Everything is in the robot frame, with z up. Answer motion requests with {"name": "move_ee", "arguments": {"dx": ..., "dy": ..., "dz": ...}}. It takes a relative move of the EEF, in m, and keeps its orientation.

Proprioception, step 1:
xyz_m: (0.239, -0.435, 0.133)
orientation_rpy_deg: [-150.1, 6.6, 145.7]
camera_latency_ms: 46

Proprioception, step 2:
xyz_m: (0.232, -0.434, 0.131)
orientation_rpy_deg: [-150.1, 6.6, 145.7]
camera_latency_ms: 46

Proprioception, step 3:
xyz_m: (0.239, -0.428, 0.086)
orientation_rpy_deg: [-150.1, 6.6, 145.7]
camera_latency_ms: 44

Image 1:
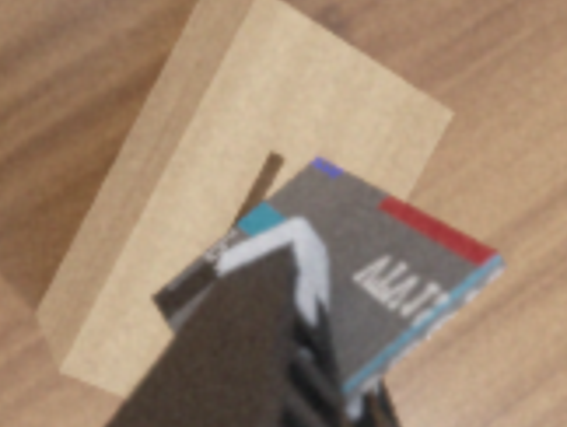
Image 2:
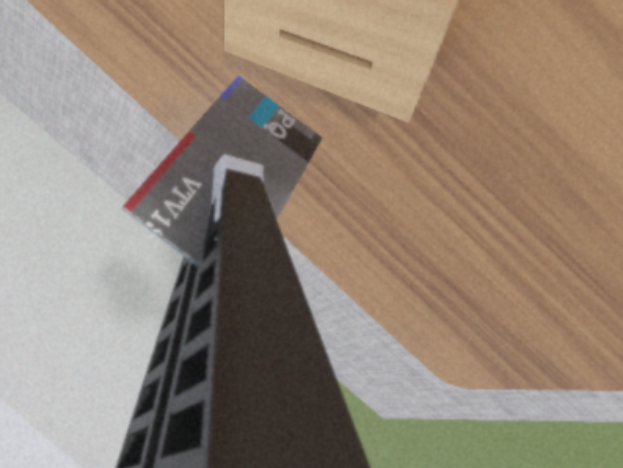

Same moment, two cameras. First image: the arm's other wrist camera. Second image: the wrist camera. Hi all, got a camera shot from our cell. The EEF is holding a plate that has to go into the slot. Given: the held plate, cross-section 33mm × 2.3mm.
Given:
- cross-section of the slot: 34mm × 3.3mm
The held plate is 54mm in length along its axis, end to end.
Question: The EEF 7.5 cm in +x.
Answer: {"name": "move_ee", "arguments": {"dx": 0.075, "dy": 0.000, "dz": 0.000}}
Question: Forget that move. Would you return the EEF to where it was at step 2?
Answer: {"name": "move_ee", "arguments": {"dx": -0.007, "dy": -0.006, "dz": 0.045}}
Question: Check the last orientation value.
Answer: [-150.1, 6.6, 145.7]
